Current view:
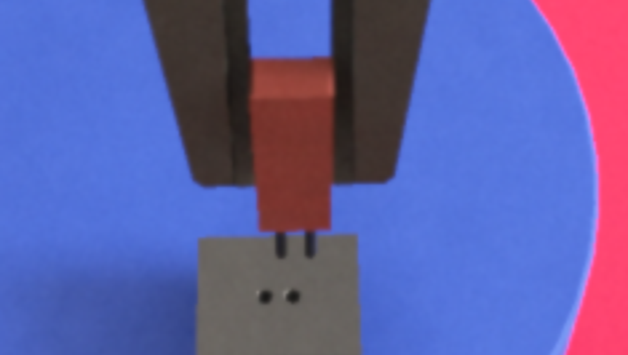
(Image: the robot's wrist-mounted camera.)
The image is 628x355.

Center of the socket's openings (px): (278, 296)
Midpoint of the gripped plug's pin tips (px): (295, 253)
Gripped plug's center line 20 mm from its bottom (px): (292, 143)
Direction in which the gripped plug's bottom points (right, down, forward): [-0.01, 0.50, 0.86]

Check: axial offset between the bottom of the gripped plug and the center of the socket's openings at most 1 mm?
No
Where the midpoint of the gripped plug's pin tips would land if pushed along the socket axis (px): (297, 286)
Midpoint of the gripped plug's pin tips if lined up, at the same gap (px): (276, 263)

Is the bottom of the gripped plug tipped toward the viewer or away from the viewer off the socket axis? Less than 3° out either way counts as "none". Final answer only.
none

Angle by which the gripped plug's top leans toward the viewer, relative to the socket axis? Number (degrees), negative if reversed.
0

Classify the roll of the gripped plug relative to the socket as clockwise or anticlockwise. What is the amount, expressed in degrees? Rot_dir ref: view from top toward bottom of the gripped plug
0°

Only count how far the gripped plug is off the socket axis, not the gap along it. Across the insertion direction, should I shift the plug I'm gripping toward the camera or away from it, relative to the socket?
I should shift it toward the camera.

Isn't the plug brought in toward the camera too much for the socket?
No
